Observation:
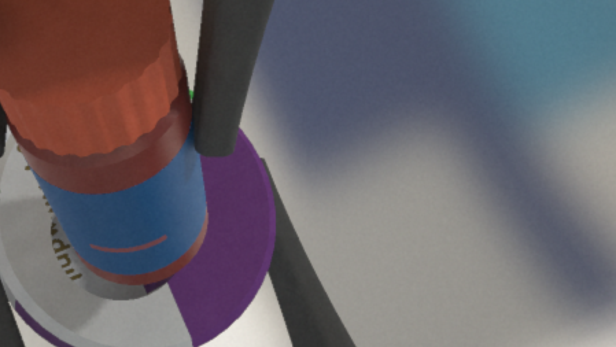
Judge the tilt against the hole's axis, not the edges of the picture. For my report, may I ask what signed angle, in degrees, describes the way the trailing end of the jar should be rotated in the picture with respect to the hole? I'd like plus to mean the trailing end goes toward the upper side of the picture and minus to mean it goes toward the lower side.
-15°
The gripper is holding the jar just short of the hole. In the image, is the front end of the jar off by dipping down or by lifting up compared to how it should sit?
down
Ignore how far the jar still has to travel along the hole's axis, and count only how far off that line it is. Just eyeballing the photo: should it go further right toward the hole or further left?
It should go further left.
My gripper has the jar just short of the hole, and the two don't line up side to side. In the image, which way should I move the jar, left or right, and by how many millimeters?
Left, 2 mm
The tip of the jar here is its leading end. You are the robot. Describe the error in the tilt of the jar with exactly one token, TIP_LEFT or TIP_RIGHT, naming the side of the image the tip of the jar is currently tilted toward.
TIP_RIGHT
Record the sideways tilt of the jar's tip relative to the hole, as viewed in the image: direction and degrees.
Right, 18°
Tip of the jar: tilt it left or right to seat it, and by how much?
Left by 18°
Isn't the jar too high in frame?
No
